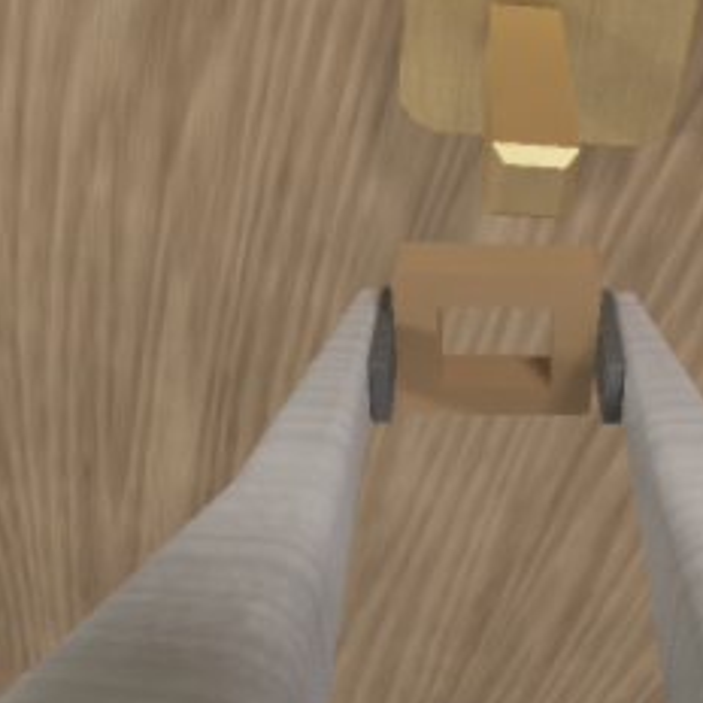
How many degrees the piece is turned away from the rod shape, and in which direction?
5° counterclockwise

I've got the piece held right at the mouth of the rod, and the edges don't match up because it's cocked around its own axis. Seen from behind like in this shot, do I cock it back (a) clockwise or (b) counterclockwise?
a

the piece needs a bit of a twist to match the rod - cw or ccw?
cw

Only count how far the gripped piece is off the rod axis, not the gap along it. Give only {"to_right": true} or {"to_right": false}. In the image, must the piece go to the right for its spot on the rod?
{"to_right": true}

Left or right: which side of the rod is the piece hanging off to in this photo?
left

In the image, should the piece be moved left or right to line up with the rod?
Right

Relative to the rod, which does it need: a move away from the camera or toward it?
away
